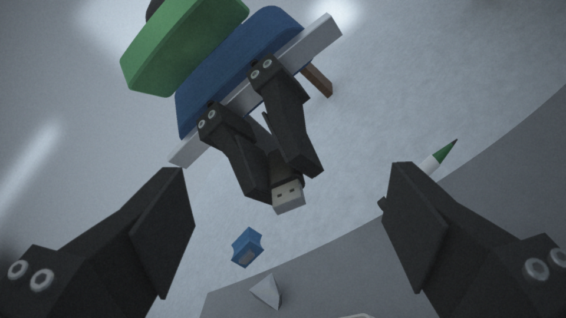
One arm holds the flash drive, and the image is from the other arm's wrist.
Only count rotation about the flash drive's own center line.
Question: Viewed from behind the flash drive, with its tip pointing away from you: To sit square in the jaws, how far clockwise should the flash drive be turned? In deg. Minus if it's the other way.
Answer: 16
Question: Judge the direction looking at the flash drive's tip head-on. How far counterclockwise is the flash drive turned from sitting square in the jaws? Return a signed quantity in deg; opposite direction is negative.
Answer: -16
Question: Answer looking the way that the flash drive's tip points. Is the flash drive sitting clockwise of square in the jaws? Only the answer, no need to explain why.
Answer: no
